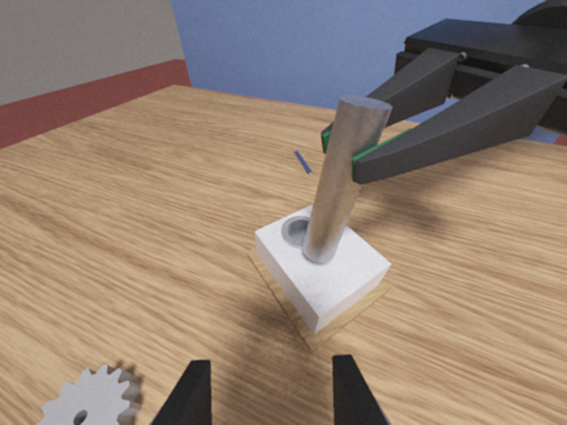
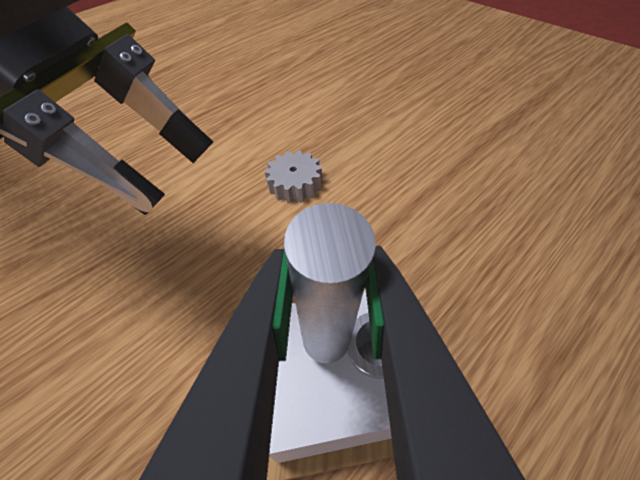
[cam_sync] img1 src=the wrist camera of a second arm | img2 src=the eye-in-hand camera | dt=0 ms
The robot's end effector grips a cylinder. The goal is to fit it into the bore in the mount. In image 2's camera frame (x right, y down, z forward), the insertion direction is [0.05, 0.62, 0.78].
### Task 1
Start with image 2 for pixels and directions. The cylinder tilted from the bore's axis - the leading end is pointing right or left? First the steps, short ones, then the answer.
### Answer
Leading end at (326, 338)
50 mm back along its center line: (327, 308)
If it were straight, that would be at (321, 293)
The difference has a component of 7.0 px right
At about 2.33 px/mm, that's 7.0 / 2.33 = 3.0 mm
Its tail end leans asin(3.0 / 50) = 3° that way, so its leading end points left
Answer: left

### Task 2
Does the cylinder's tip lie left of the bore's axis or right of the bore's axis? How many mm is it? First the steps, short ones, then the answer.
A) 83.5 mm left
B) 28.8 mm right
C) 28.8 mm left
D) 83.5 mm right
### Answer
Leading end at (326, 338), bore at (379, 341)
Gap along the axis ≈ 6.3 mm
Pushed straight in, it lands at (326, 342)
Its miss has a component of 52.5 px left
Scale that way ≈ 1.82 px/mm
Offset = 52.5 / 1.82 = 28.8 mm
Answer: C

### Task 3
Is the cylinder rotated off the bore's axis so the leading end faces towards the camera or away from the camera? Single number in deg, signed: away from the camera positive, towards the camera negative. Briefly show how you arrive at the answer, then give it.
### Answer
If it were straight, the cylinder would be seen about 22° from end-on
It's seen about 14° from end-on
Its tail end leans 22 - 14 = 8° towards the camera, so its leading end points away from the camera
Answer: 8
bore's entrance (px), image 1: (301, 229)
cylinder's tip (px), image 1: (318, 249)
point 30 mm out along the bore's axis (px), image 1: (304, 205)
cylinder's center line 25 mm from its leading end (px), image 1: (326, 226)
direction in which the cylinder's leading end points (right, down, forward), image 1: [-0.12, 0.78, 0.62]
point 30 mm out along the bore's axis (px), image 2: (383, 318)
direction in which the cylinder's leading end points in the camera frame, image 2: [0.00, 0.51, 0.86]
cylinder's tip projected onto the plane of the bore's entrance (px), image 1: (317, 254)

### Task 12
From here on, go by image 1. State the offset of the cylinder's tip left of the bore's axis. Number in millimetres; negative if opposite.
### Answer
-16.5

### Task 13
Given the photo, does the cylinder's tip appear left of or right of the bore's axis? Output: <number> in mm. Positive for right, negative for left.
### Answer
16.5
